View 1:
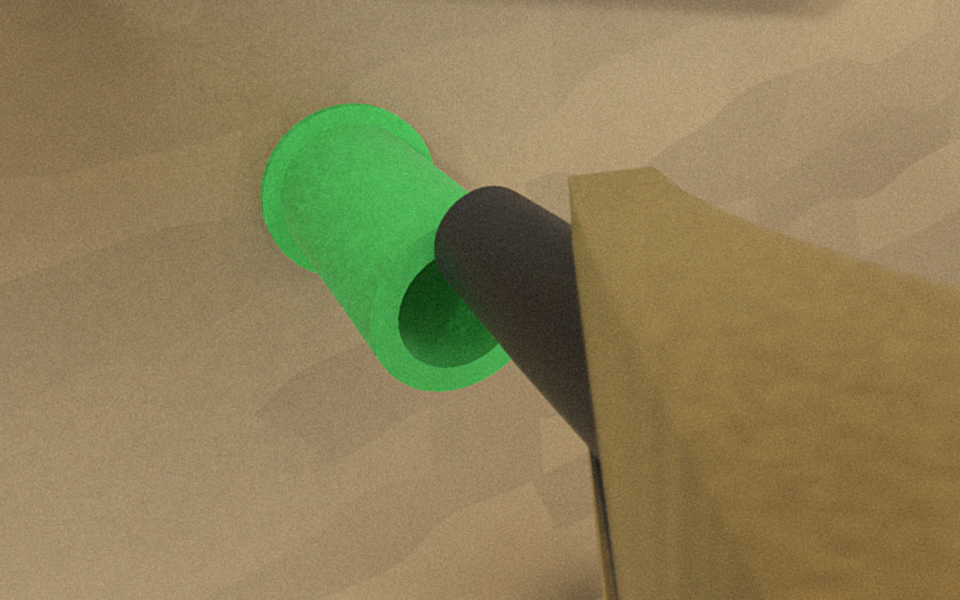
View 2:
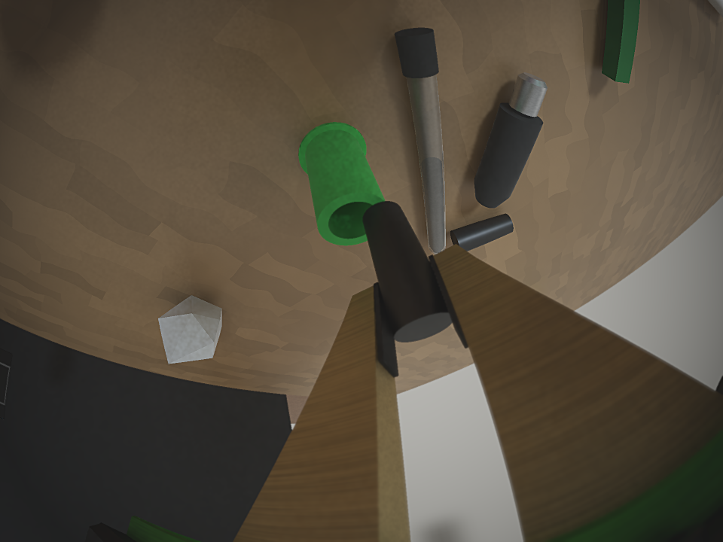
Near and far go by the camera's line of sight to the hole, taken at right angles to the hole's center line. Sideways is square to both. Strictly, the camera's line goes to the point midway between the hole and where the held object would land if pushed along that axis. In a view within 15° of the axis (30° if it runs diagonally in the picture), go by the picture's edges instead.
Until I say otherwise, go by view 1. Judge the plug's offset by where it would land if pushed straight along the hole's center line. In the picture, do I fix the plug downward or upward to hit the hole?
Fix it downward in the picture.
